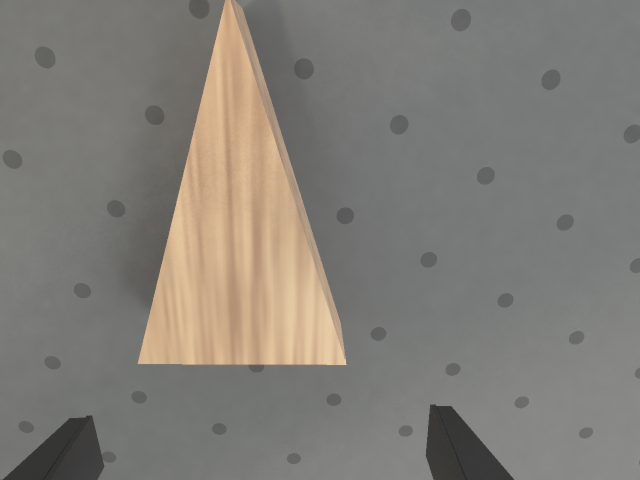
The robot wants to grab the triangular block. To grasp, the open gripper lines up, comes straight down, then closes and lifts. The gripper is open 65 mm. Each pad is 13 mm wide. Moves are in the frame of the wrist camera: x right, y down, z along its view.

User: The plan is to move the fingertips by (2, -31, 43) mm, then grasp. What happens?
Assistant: A finger hits the triangular block on the way in.

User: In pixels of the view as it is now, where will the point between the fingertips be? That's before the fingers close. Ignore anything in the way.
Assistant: (290, 265)

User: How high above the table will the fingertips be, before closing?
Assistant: 10 mm

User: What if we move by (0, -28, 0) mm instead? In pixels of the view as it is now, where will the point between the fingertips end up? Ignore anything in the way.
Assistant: (264, 296)

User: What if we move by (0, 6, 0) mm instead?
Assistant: (264, 464)
